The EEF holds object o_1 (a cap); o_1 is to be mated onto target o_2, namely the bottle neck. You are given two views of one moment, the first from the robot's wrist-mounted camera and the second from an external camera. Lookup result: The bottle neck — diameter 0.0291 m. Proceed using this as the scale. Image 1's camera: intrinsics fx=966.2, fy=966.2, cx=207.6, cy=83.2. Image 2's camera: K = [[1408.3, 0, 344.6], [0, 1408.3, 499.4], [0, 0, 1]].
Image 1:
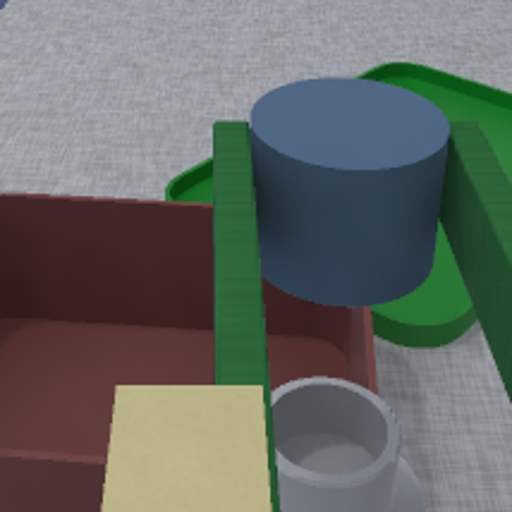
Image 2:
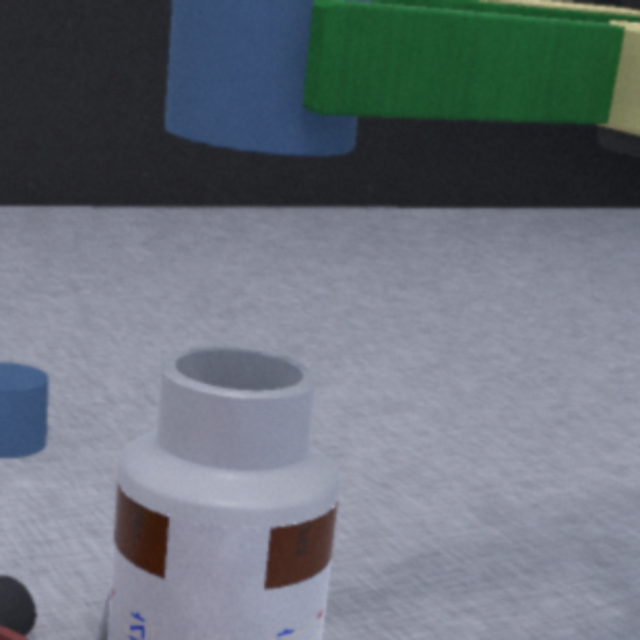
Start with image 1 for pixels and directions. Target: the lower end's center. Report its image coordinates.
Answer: (339, 249)

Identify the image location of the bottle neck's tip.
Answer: (327, 426)

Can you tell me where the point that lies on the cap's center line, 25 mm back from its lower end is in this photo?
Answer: (348, 125)

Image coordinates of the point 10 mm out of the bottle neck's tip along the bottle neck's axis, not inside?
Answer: (329, 388)

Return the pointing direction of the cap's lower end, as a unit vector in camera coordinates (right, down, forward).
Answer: [0.00, 0.90, 0.43]

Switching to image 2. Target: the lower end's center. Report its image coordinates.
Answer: (260, 137)

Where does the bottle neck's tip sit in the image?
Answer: (239, 369)

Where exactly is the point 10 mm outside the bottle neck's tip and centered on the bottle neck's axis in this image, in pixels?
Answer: (244, 317)

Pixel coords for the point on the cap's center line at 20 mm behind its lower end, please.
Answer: (270, 17)

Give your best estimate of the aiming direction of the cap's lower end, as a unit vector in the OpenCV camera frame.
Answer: [-0.11, 0.92, 0.38]

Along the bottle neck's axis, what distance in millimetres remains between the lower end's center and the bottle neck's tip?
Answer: 42.3 mm

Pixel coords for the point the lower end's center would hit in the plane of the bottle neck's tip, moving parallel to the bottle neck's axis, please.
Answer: (239, 369)

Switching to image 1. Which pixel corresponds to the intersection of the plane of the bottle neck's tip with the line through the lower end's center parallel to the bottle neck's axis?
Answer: (326, 426)

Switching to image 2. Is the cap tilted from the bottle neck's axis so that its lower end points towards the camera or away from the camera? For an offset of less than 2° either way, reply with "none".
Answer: none
